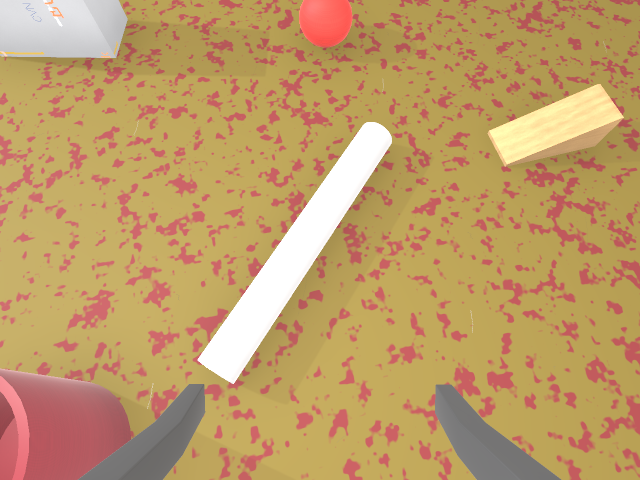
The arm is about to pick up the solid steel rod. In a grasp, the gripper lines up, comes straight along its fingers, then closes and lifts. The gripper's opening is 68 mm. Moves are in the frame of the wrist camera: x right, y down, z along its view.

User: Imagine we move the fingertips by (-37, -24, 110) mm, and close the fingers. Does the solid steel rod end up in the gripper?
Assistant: No.

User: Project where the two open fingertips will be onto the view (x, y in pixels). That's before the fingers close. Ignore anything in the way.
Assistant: (195, 280) and (314, 281)
